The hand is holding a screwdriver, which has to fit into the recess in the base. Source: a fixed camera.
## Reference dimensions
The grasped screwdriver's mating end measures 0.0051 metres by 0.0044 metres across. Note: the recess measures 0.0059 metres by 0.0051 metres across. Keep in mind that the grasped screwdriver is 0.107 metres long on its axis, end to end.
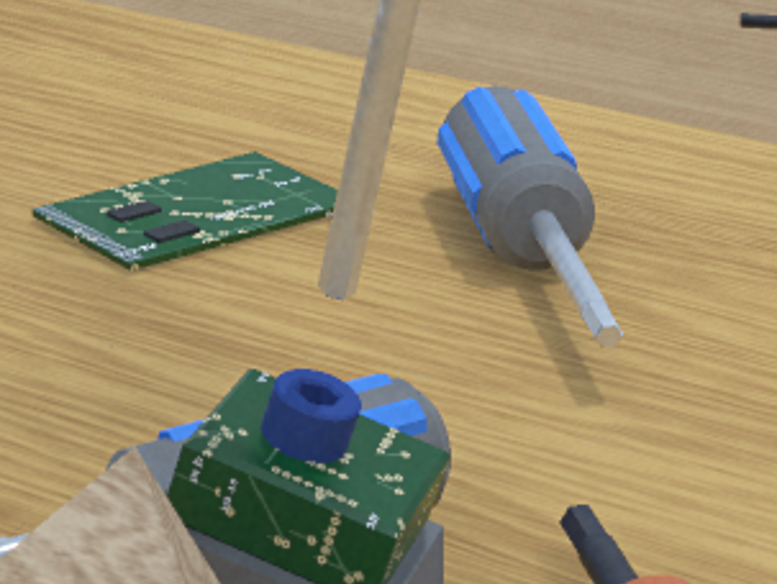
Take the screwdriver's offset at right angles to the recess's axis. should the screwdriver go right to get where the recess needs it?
yes
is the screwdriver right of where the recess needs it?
no
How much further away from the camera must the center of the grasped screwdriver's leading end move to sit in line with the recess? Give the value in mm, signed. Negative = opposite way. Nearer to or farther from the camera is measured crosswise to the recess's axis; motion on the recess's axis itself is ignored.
-6
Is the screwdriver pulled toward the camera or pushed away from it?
pushed
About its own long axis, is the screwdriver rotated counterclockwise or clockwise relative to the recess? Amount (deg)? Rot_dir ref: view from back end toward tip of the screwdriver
Hard to tell from this view: somewhere between 28.0 degrees clockwise and 3.0 degrees counterclockwise. I'd look again from closer, or from another side.
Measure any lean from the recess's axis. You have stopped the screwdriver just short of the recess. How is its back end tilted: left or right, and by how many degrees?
Left, 5.1°
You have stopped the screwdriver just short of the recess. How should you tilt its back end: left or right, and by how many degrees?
Right, 5.1°
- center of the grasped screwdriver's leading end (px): (336, 291)
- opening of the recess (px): (318, 392)
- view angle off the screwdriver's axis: 62.0 degrees
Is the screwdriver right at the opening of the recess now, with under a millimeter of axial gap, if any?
no
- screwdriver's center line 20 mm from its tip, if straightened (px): (379, 159)
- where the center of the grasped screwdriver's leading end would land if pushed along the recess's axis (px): (311, 367)
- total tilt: 5.2 degrees
